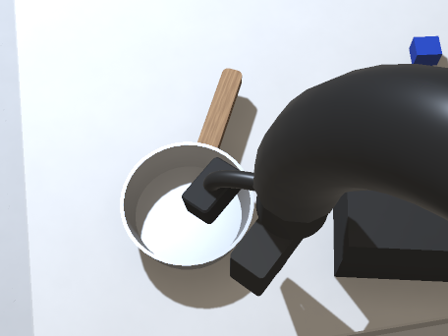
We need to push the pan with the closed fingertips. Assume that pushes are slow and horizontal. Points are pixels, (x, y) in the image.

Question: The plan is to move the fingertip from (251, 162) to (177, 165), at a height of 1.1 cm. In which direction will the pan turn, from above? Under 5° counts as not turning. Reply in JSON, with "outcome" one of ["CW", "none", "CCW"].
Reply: {"outcome": "CCW"}
